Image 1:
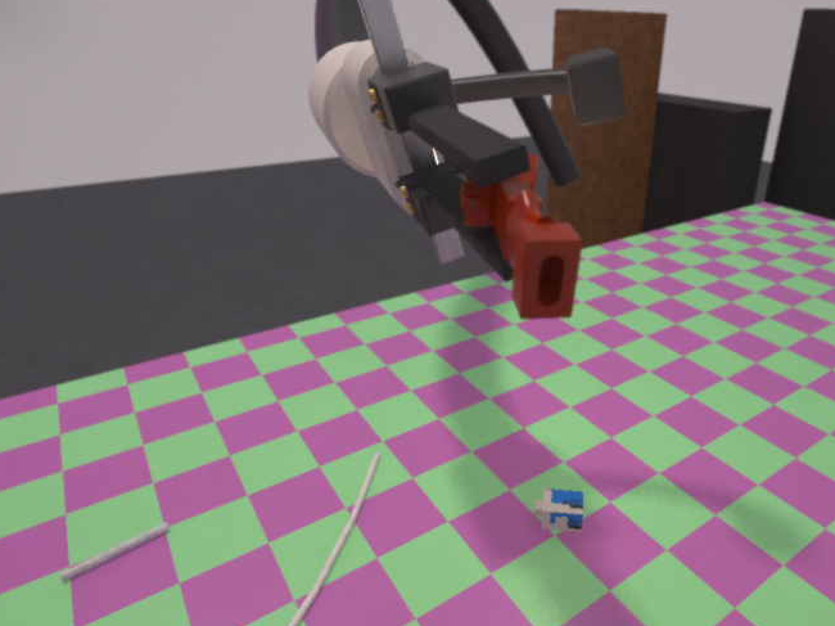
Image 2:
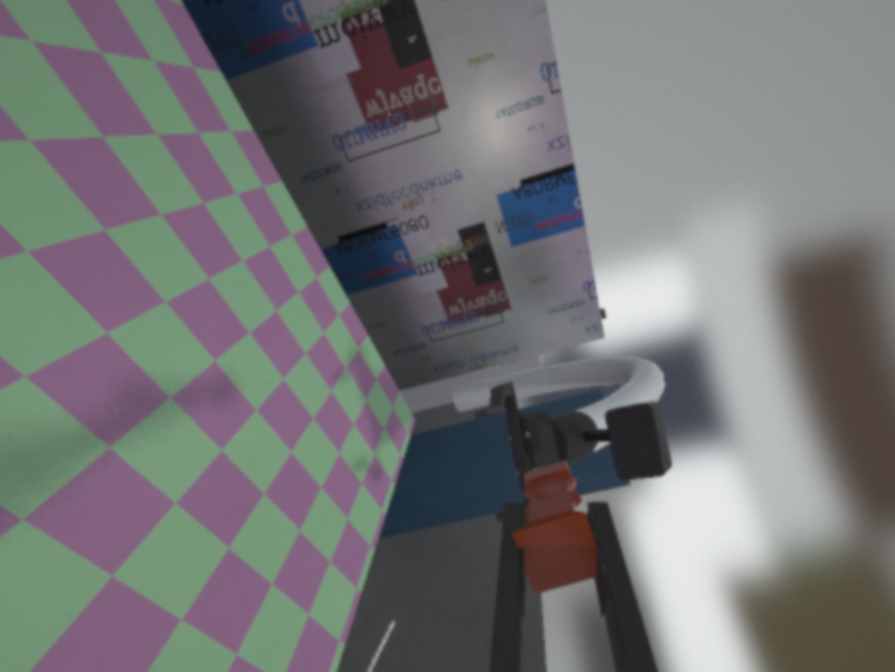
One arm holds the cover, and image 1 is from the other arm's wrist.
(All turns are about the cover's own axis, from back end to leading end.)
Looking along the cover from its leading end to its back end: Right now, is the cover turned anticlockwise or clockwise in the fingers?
clockwise

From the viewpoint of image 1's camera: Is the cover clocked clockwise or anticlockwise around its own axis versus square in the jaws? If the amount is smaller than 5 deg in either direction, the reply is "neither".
clockwise

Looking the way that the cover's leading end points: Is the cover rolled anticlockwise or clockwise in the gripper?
anticlockwise

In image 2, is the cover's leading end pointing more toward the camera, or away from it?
away
